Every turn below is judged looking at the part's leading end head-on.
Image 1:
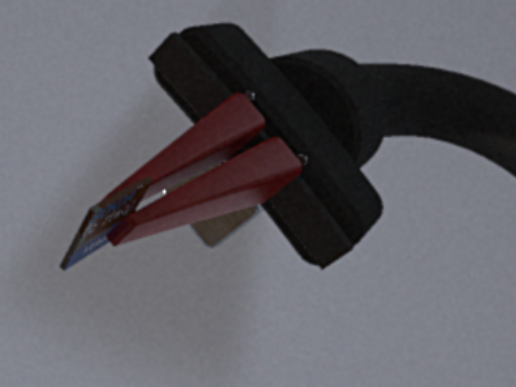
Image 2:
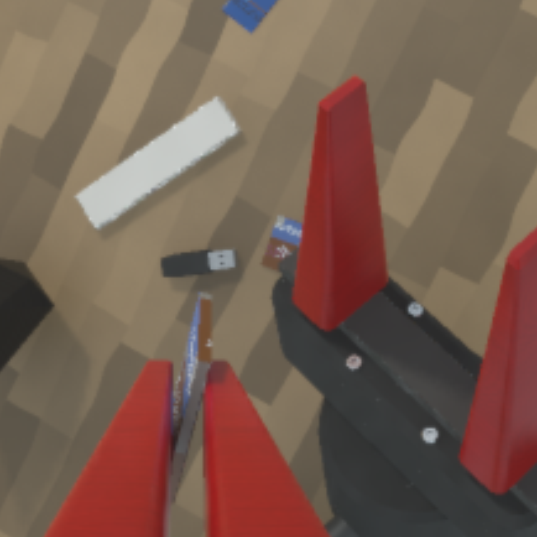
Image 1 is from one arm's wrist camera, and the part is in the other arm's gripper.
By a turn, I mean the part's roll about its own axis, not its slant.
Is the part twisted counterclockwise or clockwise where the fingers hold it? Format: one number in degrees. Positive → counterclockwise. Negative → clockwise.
13
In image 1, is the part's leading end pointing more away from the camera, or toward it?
toward
